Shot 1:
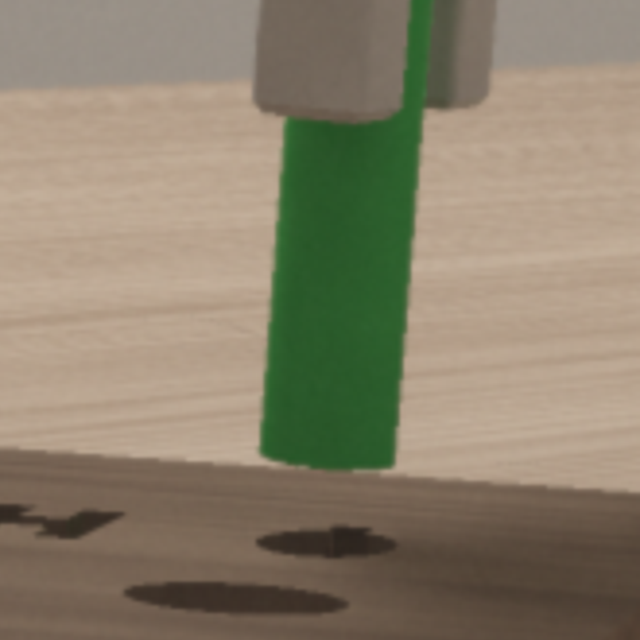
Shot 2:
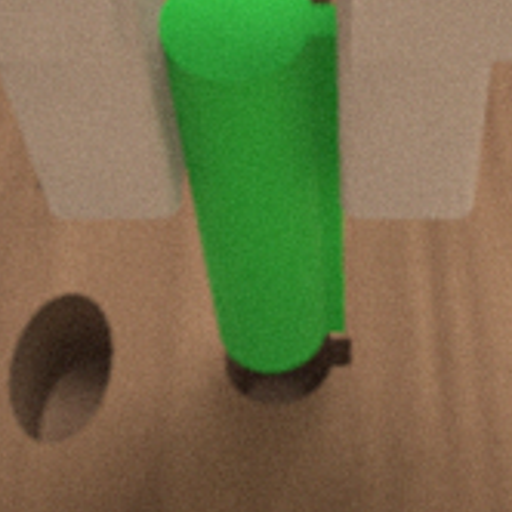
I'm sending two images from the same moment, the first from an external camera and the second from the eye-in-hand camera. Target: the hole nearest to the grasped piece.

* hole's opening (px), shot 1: [326, 543]
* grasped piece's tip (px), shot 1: [326, 458]
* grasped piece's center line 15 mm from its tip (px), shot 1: [341, 274]
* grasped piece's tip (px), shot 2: [272, 320]
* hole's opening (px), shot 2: [279, 354]
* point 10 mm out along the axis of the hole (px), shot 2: [271, 304]
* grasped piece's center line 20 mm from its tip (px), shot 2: [259, 215]
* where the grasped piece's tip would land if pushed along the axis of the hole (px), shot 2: [278, 354]
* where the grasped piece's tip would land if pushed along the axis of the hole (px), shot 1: [325, 543]
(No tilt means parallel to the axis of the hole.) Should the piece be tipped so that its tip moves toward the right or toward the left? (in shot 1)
Its tip should move toward the right.
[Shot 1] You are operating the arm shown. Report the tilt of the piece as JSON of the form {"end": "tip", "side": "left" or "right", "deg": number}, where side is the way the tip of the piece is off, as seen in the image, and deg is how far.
{"end": "tip", "side": "left", "deg": 3.9}
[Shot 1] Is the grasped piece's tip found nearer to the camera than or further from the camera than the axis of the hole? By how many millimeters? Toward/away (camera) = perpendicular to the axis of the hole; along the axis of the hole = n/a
0 mm
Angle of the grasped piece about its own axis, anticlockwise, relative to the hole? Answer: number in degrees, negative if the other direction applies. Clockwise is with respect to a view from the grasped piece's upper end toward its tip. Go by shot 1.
-2.1
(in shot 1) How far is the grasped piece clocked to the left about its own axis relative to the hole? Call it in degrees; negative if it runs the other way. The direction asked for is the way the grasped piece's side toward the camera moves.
+2.1
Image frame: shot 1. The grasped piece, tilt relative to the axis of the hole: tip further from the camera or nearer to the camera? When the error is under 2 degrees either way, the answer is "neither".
neither
